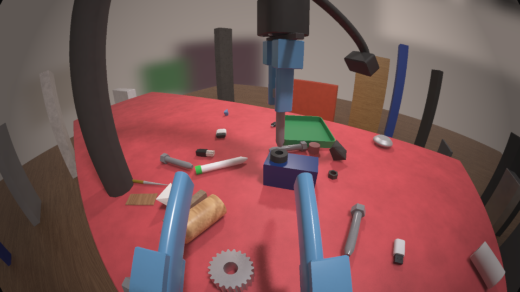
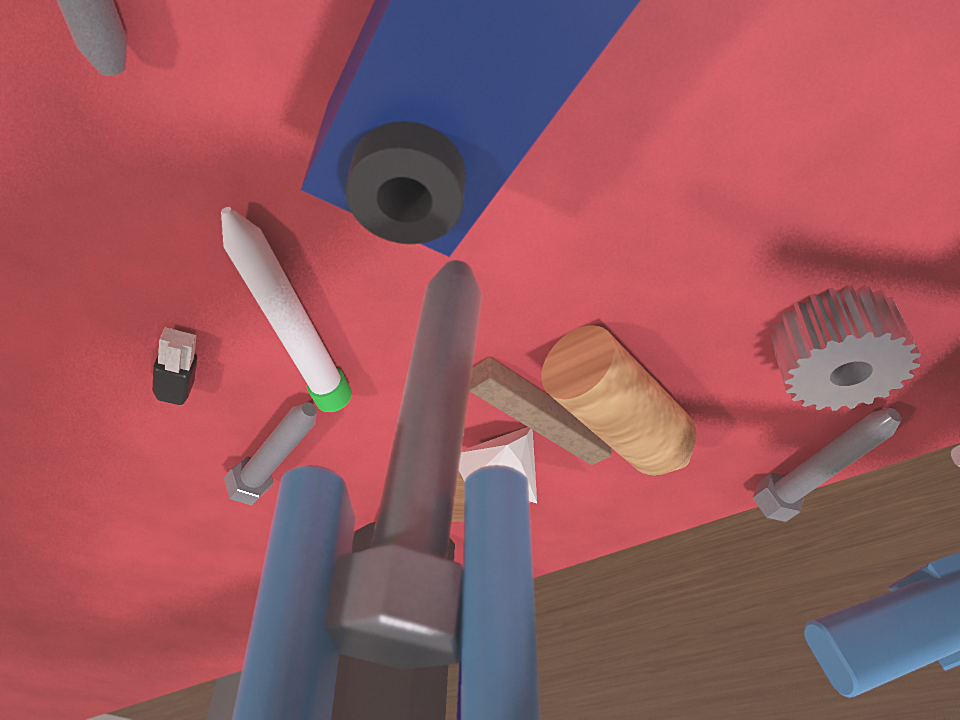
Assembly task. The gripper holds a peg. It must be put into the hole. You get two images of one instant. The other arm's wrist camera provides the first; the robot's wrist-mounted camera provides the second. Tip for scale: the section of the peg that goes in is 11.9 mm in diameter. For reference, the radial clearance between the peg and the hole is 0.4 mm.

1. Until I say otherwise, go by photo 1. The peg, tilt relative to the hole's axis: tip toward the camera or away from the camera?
toward
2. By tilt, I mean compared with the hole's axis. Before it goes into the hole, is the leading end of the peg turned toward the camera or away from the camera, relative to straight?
toward
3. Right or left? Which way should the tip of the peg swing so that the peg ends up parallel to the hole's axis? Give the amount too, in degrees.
1° left
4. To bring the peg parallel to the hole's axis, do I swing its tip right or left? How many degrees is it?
1° left
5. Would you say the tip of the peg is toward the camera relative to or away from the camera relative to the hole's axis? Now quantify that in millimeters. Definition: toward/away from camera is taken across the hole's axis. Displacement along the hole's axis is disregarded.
13.5 mm toward
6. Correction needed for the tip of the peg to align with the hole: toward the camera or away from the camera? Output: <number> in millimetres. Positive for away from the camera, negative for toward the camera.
+13.5
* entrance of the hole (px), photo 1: (279, 152)
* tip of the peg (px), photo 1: (279, 146)
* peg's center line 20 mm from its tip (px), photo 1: (280, 132)
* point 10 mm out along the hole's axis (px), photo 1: (279, 146)
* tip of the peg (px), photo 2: (457, 271)
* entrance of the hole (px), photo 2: (404, 200)
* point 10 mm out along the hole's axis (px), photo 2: (399, 229)
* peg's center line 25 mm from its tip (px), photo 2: (441, 361)
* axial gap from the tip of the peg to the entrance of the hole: 18.2 mm
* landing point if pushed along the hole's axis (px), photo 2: (461, 217)
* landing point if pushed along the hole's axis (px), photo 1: (279, 157)
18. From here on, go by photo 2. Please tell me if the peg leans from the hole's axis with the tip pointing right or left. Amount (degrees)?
4° right
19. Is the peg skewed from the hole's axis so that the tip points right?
yes
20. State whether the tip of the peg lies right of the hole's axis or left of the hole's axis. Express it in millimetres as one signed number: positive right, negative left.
+13.3
